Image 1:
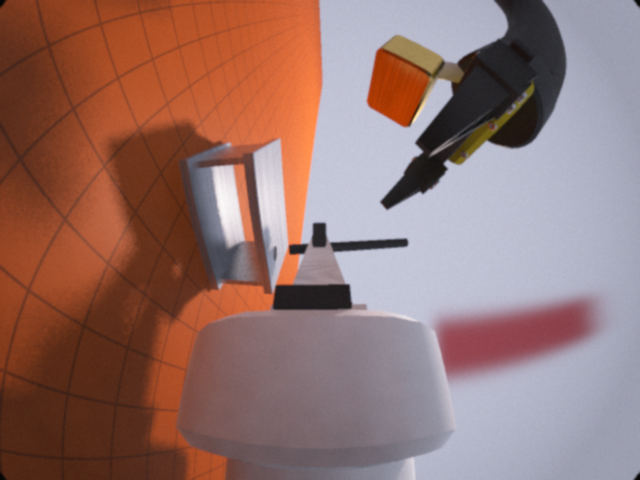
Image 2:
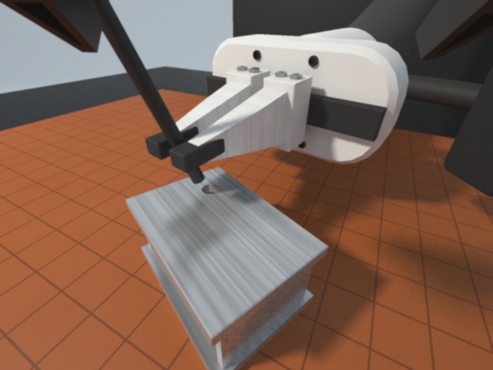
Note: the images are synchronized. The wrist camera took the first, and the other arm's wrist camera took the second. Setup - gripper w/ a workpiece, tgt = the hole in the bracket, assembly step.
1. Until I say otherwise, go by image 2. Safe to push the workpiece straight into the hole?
Not yet. Tilt the workpiece's rear end 19° to the right and 3° away from the viewer, pivoting on its tip. Move the workpiece 4.6 mm to the right and 1.7 mm away from the viewer. Then push it straight in.
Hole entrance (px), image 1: (275, 253)
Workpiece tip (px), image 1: (289, 249)
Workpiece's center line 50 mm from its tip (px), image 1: (374, 244)
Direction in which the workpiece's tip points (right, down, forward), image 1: [-0.96, 0.05, -0.27]
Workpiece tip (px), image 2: (198, 179)
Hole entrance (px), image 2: (210, 188)
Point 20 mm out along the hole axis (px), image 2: (207, 148)
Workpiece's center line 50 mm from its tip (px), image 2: (128, 57)
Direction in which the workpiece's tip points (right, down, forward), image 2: [0.30, 0.72, 0.63]
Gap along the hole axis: 6.6 mm
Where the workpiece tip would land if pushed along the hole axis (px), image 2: (200, 192)
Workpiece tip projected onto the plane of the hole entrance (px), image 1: (277, 249)
